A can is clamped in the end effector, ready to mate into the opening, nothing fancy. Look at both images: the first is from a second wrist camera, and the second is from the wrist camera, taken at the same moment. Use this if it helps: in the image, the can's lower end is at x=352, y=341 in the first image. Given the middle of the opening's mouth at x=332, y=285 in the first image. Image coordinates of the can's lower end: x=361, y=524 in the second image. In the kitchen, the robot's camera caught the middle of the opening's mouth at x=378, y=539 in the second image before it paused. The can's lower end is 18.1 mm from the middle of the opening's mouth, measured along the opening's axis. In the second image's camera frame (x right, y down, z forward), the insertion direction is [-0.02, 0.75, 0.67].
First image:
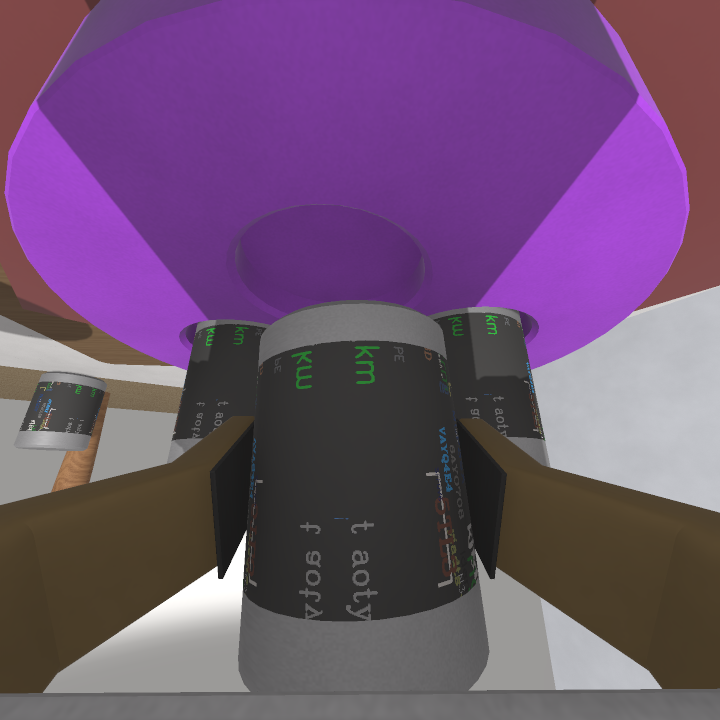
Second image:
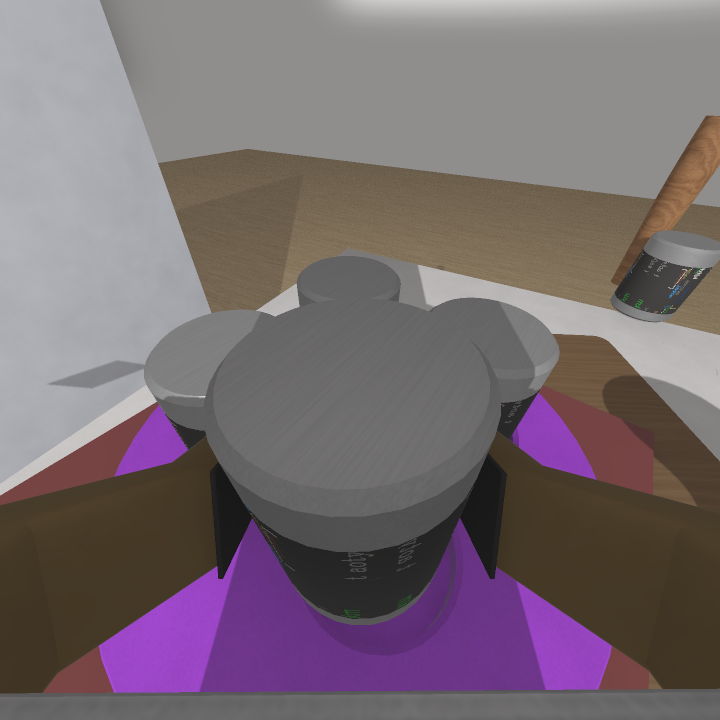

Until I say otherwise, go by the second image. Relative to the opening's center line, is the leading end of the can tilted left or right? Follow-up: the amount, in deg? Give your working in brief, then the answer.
Leading end at x=361, y=524
50 mm back along its center line: x=354, y=416
If it were straight, that would be at x=368, y=422
The difference has a component of 14.7 px left
At about 5.3 px/mm, that's 14.7 / 5.3 = 2.8 mm
Its tail end leans asin(2.8 / 50) = 3° that way, so its leading end points right
Answer: right, 3°

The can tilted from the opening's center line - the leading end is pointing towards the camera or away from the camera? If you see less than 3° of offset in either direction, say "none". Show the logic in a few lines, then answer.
If it were straight, the can would be seen about 20° from end-on
It's seen about 21° from end-on
Its tail end leans 21 - 20 = 1° away from the camera, so its leading end points towards the camera
Answer: none

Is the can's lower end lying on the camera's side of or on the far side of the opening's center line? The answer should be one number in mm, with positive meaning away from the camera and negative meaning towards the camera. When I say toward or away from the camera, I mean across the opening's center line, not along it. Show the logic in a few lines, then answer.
The second image: leading end at x=361, y=524, opening at x=378, y=539
The first image: leading end at x=352, y=341, opening at x=332, y=285
Let g be the gap along the axis, d the offset away from the second image's camera, and s the offset to the right in the second image
s ≈ -5.8 mm
In the second image it looks 2.6 mm out along the axis: 0.31 g + 0.95 d + 0.07 s = 2.6
In the first image it looks 13.7 mm out along the axis: 0.83 g + 0.56 d - 0.04 s = 13.7
Solving: g = 18.1 mm, d = -2.7 mm
Answer: -2.7

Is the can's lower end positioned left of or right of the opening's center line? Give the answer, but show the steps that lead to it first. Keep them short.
Leading end at x=361, y=524, opening at x=378, y=539
Gap along the axis ≈ 18.1 mm
Pushed straight in, it lands at x=359, y=545
Its miss has a component of 17.3 px left
Scale that way ≈ 2.97 px/mm
Offset = 17.3 / 2.97 = 5.8 mm
Answer: left
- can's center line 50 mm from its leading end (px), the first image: x=361, y=561
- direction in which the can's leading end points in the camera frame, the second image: [0.03, 0.76, 0.65]
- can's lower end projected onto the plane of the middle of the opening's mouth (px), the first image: x=353, y=282

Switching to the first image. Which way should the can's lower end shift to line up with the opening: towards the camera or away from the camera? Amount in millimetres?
away, 2.0 mm

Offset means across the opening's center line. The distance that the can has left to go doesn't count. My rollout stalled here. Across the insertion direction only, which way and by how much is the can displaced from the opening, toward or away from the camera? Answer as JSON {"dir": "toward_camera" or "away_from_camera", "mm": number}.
{"dir": "toward_camera", "mm": 2.0}

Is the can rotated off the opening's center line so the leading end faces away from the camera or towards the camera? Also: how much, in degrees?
towards, 1°

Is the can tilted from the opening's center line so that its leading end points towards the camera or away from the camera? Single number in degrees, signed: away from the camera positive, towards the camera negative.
-1
